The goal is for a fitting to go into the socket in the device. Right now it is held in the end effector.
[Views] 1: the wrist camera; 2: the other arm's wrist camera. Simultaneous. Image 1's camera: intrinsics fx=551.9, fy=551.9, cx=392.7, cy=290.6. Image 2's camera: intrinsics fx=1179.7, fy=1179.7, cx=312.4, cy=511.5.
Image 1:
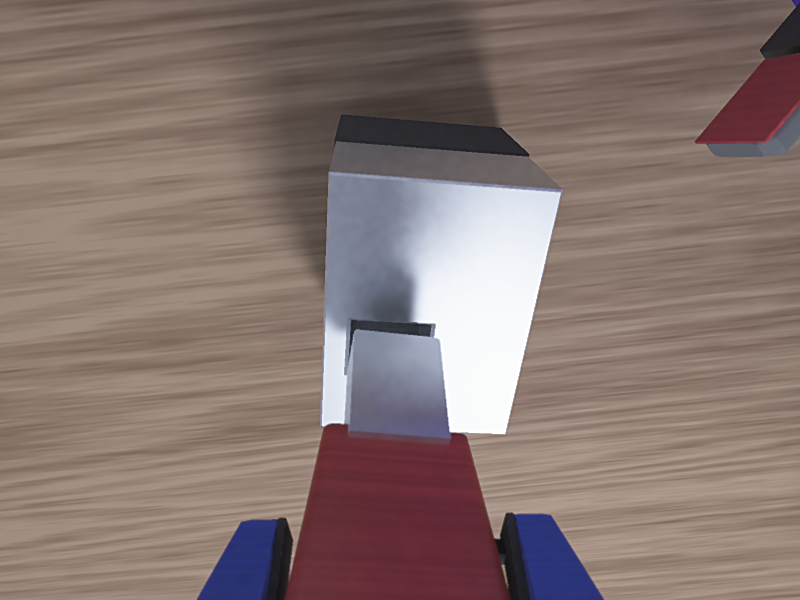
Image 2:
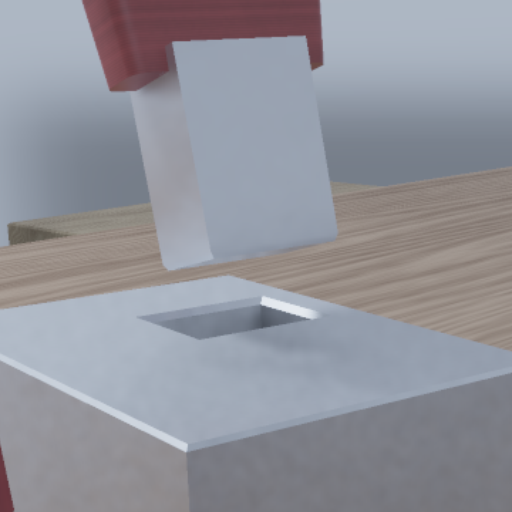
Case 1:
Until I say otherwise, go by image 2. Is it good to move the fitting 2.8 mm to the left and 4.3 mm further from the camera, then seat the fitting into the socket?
Not yet. Tilt the fitting's back end 8° to the right and 13° nearer to the camera, pivoting on its tip. Roll it 4° anticlockwise, as seen from its back end. Then make that move, and slide it straight in.
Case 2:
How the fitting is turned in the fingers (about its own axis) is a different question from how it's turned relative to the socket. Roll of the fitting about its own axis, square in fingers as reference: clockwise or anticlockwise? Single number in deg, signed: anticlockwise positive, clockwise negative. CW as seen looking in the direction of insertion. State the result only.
-10
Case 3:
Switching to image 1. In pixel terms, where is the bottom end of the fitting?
[392, 353]
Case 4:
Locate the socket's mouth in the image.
[389, 350]
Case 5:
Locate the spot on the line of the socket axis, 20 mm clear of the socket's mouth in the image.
[391, 399]
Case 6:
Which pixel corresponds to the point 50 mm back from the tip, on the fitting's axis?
[396, 574]
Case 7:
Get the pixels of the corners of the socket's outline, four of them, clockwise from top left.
[350, 321], [432, 326], [425, 376], [347, 372]
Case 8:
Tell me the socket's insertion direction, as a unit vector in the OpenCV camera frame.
[-0.04, -0.46, 0.89]
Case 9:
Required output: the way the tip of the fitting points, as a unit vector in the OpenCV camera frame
[-0.02, -0.67, 0.74]
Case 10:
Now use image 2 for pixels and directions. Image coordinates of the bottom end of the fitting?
[251, 256]
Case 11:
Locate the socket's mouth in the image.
[233, 316]
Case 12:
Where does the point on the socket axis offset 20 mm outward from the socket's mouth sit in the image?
[228, 173]
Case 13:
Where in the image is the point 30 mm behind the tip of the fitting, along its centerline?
[210, 31]
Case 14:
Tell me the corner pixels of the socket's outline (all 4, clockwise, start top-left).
[144, 317], [260, 298], [321, 315], [201, 337]
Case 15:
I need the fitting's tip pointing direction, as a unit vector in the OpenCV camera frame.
[0.17, 0.97, 0.18]
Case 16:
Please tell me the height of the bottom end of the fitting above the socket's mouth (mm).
9.4 mm
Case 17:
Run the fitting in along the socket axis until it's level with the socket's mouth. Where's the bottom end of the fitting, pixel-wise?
[252, 322]
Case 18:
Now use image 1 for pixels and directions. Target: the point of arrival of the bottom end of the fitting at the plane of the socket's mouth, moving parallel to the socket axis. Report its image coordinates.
[391, 333]
